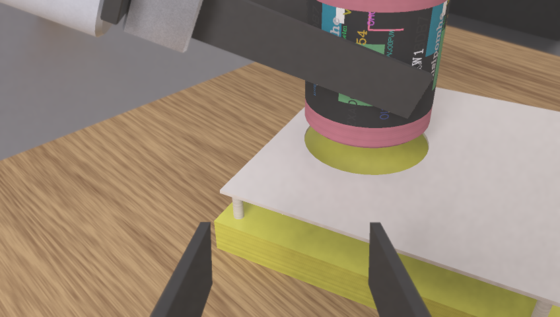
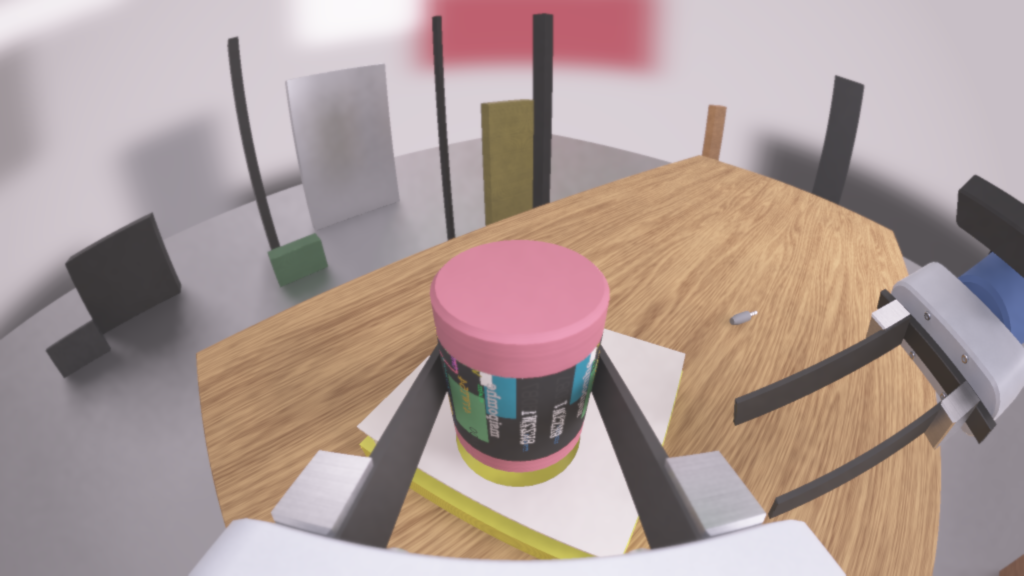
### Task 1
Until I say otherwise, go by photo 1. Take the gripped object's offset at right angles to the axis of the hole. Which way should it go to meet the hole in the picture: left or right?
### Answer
Right
